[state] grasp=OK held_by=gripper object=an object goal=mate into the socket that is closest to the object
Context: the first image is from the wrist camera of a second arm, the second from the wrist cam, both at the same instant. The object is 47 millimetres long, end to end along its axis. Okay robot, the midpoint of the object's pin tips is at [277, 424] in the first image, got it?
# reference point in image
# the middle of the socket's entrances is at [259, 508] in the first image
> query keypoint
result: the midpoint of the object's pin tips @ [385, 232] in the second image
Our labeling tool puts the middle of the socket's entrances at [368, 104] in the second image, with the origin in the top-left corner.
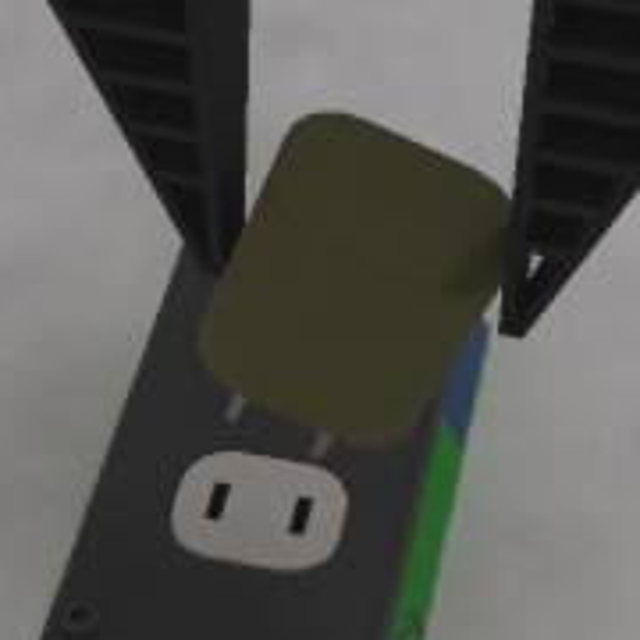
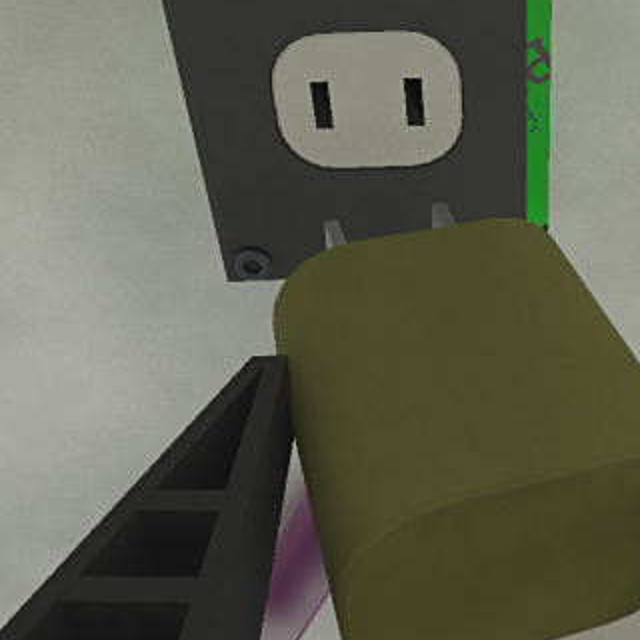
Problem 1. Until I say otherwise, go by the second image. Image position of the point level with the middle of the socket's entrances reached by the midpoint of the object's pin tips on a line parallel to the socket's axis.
[398, 129]
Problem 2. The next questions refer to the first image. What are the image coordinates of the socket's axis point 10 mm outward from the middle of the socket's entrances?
[258, 466]
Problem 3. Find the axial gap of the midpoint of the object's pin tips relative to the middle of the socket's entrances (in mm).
25
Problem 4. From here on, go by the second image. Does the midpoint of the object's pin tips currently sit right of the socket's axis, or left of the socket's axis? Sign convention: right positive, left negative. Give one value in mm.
5
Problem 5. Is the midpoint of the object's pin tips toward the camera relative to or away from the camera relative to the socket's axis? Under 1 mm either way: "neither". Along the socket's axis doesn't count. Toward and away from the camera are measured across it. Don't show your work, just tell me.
away
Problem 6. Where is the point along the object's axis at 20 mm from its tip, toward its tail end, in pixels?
[434, 342]
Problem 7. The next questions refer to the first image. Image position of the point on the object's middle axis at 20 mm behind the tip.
[324, 338]
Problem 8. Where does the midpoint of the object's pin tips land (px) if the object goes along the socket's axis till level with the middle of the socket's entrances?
[277, 534]
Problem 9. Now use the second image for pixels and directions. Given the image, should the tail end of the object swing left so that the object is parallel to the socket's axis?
yes
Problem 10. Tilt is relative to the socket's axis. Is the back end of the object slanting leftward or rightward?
It slants rightward.
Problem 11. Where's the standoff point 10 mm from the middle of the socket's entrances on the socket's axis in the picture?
[361, 140]
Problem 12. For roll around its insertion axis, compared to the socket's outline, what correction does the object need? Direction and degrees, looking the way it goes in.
Counterclockwise 3°
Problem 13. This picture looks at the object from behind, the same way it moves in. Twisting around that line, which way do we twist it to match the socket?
Counterclockwise.
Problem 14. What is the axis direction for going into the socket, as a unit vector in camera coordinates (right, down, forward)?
[0.00, -0.57, 0.82]
